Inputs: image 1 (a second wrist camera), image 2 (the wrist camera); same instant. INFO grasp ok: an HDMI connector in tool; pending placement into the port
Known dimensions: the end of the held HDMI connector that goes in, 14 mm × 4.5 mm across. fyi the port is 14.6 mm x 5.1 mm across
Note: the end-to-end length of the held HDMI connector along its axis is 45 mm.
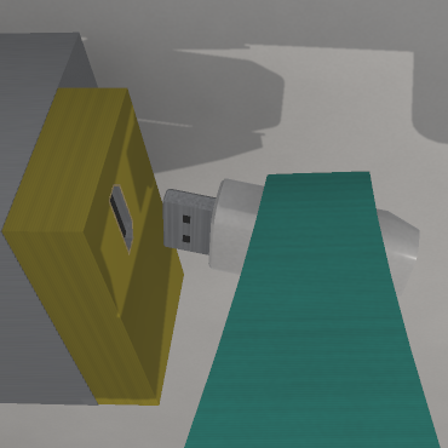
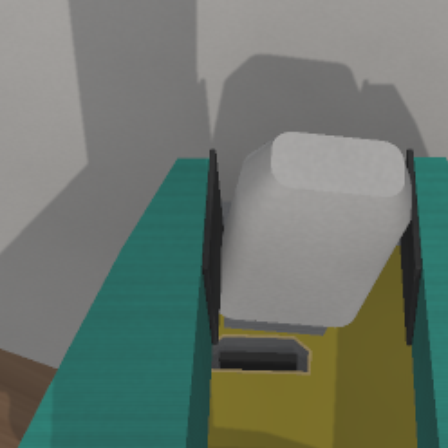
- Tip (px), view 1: [166, 214]
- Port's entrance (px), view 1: [122, 215]
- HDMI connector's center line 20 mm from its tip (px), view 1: [275, 236]
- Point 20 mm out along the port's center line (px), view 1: [234, 216]
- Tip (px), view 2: [273, 317]
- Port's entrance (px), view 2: [257, 353]
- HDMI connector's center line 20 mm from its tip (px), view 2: [298, 257]
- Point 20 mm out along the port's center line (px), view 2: [251, 284]
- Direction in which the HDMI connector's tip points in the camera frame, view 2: [-0.17, 0.54, 0.83]
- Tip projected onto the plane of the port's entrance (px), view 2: [275, 339]
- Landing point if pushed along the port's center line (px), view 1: [128, 214]
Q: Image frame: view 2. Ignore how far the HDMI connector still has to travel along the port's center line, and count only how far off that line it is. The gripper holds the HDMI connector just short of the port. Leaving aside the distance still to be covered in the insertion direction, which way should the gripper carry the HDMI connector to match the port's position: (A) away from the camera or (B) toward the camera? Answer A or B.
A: B
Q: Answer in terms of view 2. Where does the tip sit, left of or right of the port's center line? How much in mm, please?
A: Right, 2.7 mm
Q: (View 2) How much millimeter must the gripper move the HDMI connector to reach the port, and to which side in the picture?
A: 2.7 mm to the left
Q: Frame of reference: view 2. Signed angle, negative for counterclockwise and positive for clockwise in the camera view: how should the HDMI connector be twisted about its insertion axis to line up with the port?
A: 2°
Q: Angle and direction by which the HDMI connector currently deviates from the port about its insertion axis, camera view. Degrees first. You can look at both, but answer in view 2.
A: 2° counterclockwise
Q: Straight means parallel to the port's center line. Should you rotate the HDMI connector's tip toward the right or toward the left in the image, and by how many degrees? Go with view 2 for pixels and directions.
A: Toward the right, 10°
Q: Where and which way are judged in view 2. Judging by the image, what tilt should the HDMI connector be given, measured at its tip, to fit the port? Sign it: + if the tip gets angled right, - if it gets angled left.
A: 10°
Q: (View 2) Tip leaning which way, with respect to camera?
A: Away from the camera.
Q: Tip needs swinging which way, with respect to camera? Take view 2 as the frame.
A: Toward the camera.
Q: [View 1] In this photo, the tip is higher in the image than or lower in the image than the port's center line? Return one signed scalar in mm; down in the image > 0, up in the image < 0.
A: -0.3
